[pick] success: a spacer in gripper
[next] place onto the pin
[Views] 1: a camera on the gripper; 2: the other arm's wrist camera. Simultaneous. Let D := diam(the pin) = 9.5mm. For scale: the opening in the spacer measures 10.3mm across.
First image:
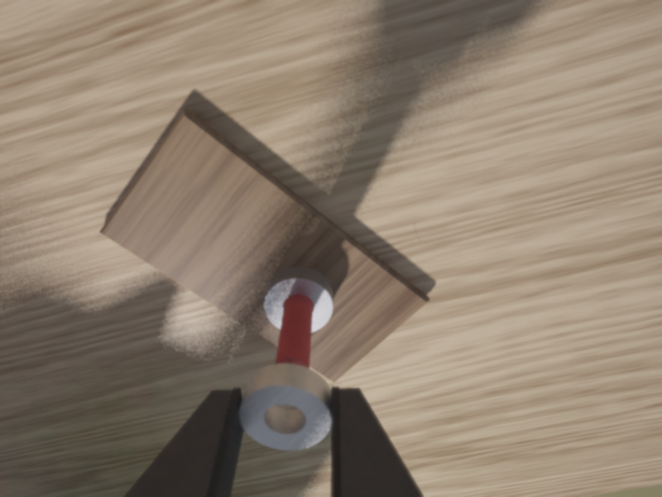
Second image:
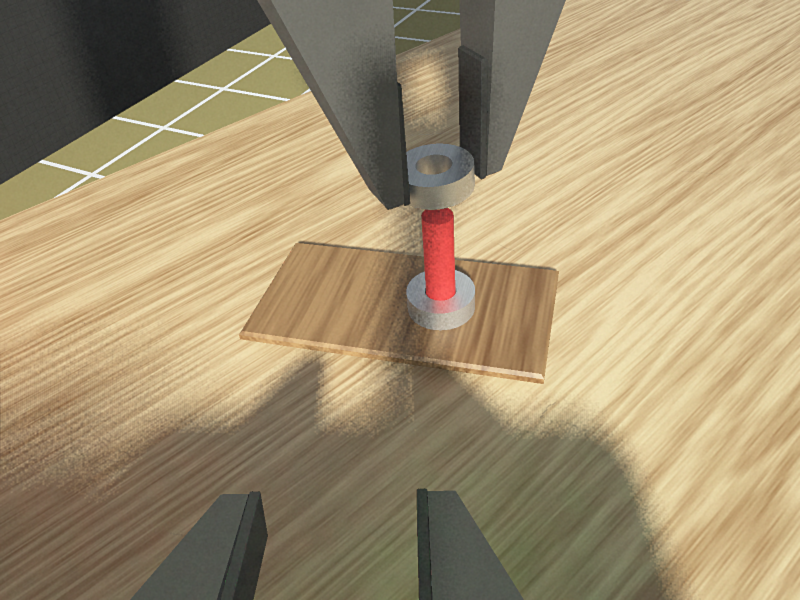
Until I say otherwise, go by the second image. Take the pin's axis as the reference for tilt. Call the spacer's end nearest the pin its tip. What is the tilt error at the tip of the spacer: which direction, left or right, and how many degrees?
Right, 2.2°
